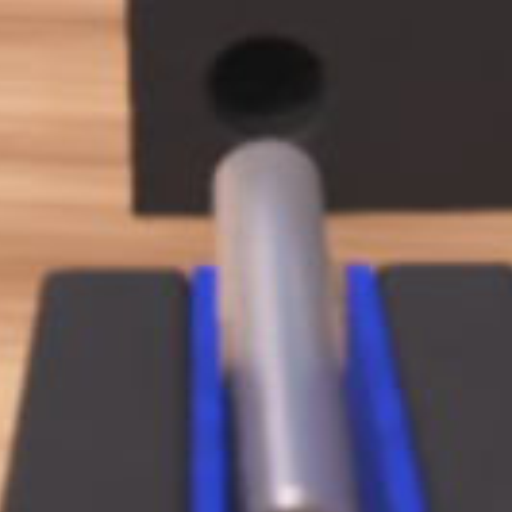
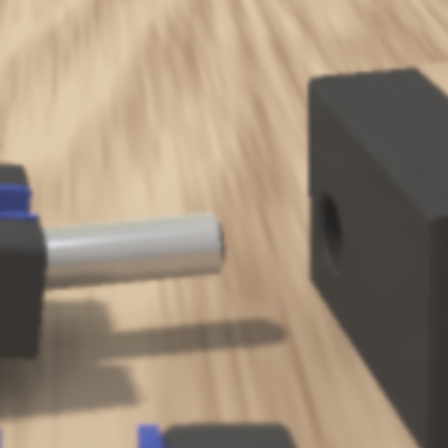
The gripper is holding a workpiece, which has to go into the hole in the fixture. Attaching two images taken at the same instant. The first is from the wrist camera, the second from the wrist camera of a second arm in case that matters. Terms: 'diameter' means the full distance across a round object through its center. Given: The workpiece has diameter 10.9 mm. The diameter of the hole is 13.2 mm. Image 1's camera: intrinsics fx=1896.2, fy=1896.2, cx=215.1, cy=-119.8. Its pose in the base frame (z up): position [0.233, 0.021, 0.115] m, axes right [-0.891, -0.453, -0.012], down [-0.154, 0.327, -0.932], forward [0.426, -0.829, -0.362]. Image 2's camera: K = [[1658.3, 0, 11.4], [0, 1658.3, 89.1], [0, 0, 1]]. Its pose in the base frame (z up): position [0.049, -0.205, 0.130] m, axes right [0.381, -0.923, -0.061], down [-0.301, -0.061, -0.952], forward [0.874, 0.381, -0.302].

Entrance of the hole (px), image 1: (267, 93)
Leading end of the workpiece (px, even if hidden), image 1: (267, 183)
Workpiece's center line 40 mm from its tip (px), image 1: (285, 432)
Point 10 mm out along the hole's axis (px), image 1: (271, 136)
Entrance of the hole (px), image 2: (330, 233)
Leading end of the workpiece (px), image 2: (219, 243)
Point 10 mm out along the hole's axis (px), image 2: (273, 238)
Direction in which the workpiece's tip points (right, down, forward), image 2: [0.99, -0.09, 0.07]
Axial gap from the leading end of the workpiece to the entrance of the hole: 19 mm
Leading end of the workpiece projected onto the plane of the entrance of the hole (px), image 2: (329, 232)
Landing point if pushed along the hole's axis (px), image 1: (260, 95)
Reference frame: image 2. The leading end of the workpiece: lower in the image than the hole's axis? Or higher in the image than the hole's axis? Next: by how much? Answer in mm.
0 mm
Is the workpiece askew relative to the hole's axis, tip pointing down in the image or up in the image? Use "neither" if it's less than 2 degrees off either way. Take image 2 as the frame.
neither
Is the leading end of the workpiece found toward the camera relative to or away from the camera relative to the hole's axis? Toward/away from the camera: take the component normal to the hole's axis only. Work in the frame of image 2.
Away
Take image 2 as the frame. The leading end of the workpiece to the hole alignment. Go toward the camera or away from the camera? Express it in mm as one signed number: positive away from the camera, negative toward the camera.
-1
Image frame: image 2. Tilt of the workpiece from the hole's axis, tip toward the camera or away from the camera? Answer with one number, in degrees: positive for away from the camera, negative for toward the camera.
0
